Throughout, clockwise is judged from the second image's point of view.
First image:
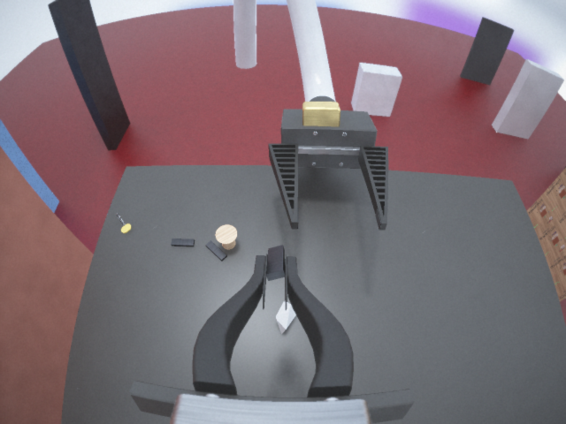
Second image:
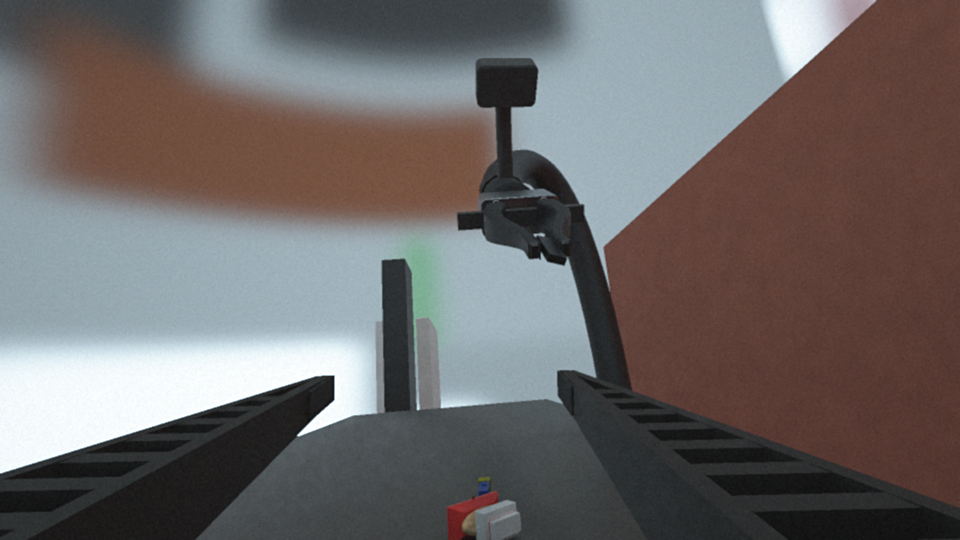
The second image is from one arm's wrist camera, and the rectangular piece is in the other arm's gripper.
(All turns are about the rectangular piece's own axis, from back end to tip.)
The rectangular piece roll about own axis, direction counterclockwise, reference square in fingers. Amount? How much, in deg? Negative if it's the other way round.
-18

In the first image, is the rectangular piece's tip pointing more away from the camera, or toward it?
away

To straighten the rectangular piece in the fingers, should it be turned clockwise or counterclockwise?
counterclockwise

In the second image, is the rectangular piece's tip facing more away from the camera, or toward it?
toward
